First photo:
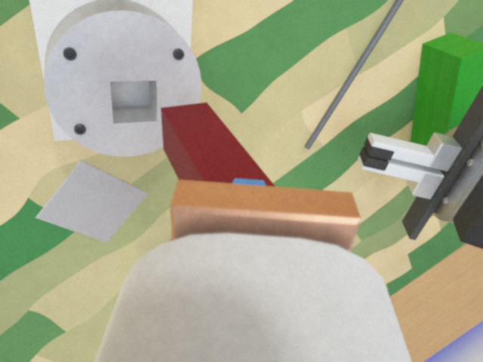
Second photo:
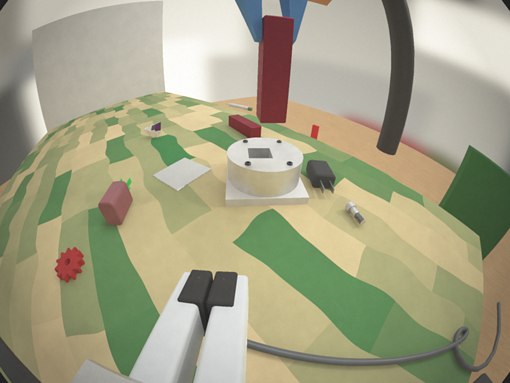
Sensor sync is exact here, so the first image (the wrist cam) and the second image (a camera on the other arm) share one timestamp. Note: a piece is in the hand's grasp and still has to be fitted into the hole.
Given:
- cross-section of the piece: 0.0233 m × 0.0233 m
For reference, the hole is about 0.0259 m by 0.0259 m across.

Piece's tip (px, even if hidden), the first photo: [184, 125]
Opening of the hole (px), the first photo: [134, 102]
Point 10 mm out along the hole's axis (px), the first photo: [137, 109]
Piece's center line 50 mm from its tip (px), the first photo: [219, 180]
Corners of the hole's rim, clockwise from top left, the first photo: [110, 81], [156, 80], [157, 121], [113, 123]
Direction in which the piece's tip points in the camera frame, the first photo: [-0.40, -0.56, 0.72]
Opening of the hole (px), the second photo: [259, 152]
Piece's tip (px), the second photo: [270, 119]
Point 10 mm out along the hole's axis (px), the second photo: [260, 144]
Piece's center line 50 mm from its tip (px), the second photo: [273, 66]
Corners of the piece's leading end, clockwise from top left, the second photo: [257, 116], [278, 116], [284, 123], [261, 123]
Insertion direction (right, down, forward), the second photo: [-0.04, 0.79, 0.61]
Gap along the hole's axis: 44.5 mm
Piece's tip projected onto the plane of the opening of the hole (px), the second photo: [267, 160]
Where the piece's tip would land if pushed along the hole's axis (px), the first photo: [164, 92]
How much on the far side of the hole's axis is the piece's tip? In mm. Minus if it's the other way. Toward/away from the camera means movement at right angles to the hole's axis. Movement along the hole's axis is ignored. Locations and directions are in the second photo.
-16.5
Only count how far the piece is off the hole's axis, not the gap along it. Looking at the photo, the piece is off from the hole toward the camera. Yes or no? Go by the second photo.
Yes
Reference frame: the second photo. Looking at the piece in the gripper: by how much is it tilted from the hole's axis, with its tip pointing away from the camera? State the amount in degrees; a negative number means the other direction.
2
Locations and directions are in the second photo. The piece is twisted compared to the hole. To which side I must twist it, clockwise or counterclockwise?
Clockwise
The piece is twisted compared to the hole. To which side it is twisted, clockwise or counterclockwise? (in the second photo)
Counterclockwise
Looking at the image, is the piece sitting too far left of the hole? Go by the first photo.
No
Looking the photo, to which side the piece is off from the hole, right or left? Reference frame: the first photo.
Right
